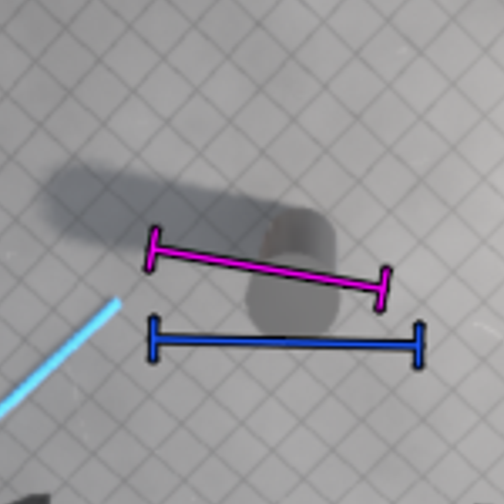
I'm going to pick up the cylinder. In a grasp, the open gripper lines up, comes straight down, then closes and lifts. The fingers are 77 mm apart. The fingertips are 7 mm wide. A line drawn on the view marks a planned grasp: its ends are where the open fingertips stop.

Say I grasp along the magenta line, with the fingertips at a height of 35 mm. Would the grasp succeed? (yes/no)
yes
